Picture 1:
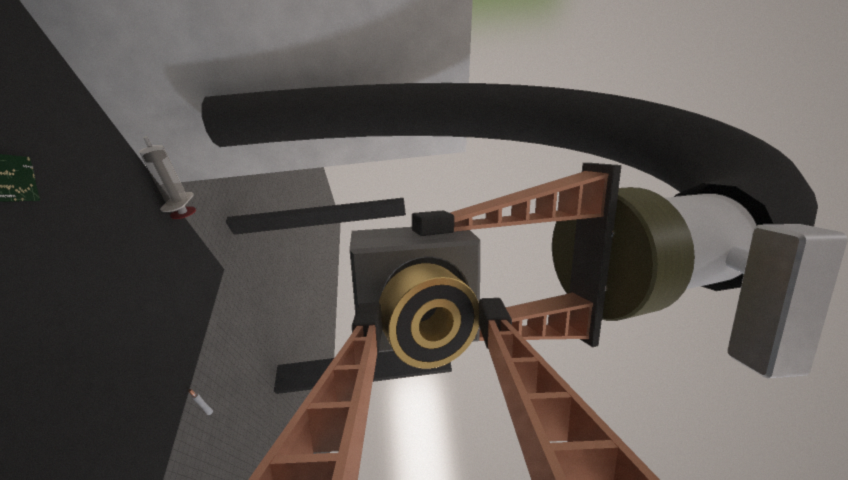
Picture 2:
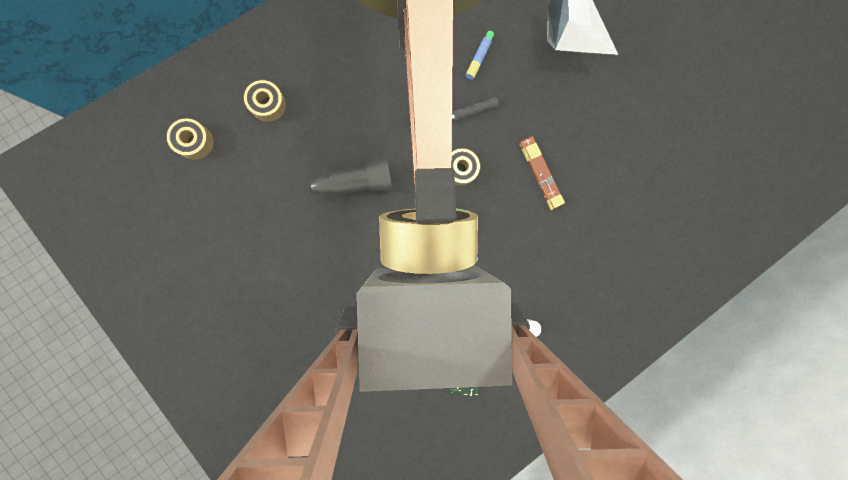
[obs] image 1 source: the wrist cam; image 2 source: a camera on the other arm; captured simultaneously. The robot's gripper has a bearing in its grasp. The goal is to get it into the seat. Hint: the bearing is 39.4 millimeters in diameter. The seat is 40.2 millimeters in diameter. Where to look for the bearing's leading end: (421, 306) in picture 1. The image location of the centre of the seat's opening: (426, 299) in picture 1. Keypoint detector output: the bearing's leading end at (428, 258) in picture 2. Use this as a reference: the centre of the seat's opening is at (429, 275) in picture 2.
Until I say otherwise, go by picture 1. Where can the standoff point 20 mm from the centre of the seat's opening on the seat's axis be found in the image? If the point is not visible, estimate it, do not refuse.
(434, 319)

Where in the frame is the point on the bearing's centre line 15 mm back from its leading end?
(433, 320)

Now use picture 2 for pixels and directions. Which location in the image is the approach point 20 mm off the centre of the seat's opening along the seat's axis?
(428, 225)

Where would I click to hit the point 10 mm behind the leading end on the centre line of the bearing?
(428, 235)

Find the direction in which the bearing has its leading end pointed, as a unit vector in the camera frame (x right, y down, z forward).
[0.01, 0.97, 0.23]

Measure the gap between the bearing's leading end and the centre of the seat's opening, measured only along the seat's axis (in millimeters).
6.5 mm

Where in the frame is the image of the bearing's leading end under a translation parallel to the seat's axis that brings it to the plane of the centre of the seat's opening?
(429, 274)

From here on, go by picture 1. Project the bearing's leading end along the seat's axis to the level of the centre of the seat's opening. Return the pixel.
(419, 299)

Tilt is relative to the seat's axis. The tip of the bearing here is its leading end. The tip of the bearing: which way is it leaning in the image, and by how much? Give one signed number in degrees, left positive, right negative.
11°

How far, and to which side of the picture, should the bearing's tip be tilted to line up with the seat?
11° to the right

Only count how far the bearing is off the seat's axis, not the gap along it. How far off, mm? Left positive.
3.0 mm

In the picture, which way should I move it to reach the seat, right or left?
right

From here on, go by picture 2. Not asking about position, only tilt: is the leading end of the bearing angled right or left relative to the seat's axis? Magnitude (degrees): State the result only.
Left, 1 deg

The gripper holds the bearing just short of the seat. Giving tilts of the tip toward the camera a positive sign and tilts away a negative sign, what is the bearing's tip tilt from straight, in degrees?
-11°

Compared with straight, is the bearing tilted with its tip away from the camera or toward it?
It's tilted with its tip away from the camera.
